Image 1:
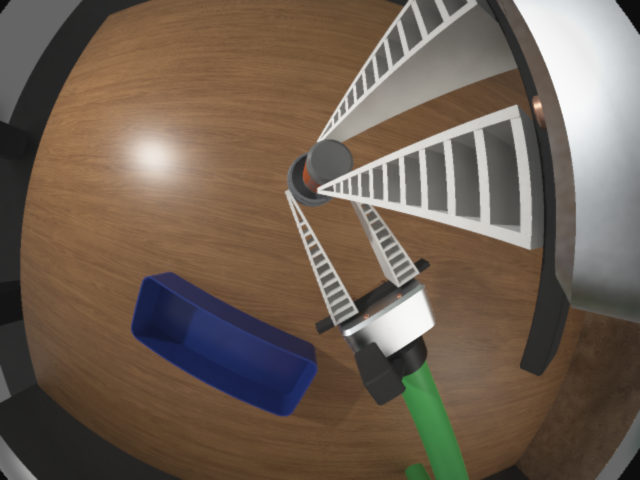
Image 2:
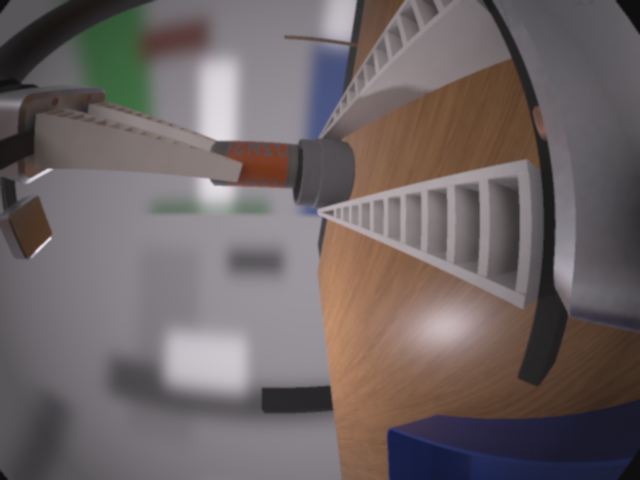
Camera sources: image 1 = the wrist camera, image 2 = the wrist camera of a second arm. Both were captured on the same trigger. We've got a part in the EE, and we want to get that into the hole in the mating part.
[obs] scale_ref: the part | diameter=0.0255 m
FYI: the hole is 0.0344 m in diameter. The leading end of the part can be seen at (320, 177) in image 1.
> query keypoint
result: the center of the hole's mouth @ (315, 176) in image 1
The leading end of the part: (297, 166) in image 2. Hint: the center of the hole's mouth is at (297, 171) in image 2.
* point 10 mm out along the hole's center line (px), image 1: (317, 173)
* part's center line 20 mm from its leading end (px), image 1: (323, 171)
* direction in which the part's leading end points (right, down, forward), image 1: [-0.09, -0.07, 0.99]
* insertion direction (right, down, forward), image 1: [-0.09, -0.08, 0.99]
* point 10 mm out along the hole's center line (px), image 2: (279, 170)
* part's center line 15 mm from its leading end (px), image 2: (271, 164)
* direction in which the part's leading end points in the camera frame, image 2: [0.97, 0.02, 0.22]
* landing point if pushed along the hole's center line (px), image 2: (298, 166)
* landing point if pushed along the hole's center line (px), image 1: (320, 177)

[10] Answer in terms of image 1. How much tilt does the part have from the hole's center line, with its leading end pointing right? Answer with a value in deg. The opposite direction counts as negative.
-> 0

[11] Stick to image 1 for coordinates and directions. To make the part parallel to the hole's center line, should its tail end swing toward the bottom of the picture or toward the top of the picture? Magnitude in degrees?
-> 0 degrees

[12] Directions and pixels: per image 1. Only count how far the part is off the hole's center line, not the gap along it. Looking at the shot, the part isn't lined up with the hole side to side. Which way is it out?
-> Right

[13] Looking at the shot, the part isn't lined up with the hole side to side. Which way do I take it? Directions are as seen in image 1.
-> Left

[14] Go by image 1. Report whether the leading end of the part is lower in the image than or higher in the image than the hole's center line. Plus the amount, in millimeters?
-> 0.7 mm lower
